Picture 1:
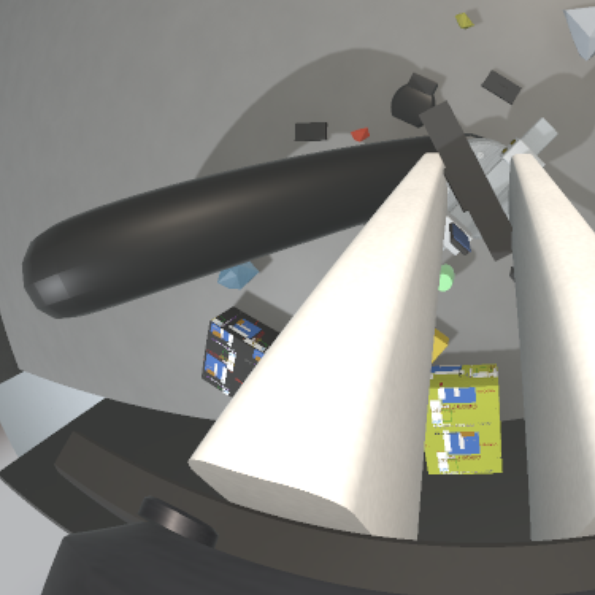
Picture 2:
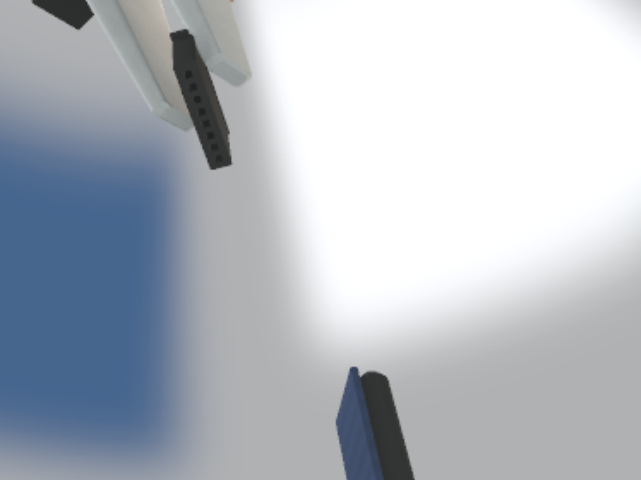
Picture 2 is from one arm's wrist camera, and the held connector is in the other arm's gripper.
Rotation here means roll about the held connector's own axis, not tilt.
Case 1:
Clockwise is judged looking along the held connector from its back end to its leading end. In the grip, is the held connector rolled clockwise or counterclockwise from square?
Counterclockwise
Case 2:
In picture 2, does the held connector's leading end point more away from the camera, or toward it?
Toward
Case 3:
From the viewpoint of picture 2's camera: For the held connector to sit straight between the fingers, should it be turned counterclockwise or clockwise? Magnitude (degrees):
Counterclockwise, 28°
